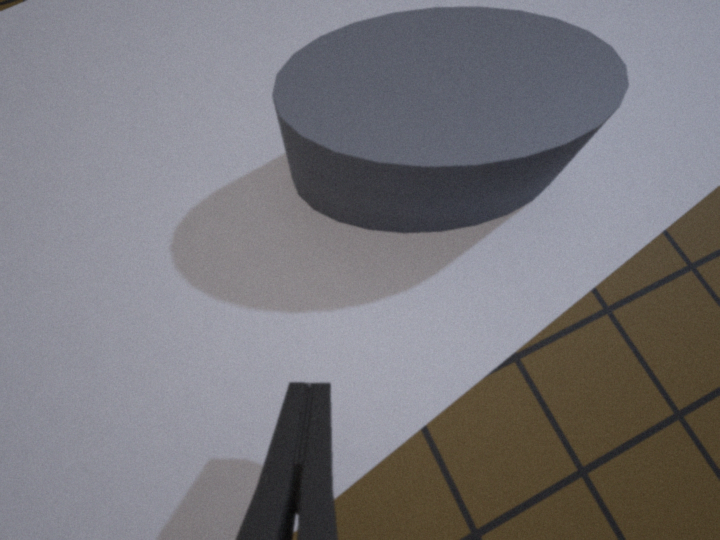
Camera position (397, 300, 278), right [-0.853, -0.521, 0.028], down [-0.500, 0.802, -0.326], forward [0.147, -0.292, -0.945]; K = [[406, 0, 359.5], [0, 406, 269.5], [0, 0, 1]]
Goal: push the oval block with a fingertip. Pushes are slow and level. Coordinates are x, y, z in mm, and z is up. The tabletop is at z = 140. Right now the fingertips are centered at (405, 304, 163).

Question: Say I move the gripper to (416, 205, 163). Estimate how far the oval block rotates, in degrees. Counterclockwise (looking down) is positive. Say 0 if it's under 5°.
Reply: 0

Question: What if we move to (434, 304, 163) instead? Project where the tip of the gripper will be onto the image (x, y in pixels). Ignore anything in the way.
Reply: (224, 350)

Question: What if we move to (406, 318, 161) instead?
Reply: (282, 452)
